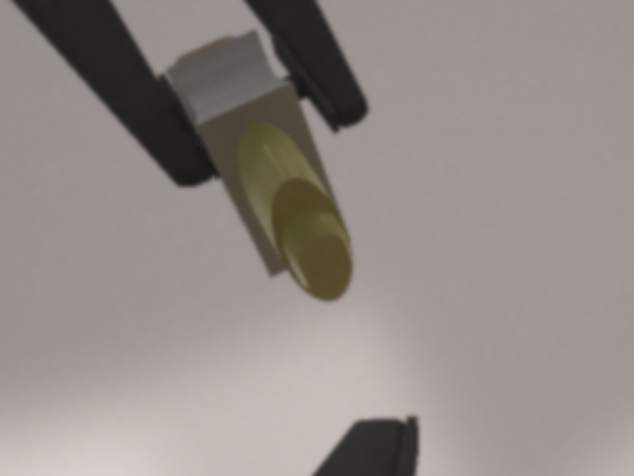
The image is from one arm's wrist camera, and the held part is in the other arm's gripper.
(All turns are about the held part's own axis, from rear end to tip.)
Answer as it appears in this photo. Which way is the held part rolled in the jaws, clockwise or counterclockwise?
counterclockwise
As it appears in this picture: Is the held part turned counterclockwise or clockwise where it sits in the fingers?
counterclockwise
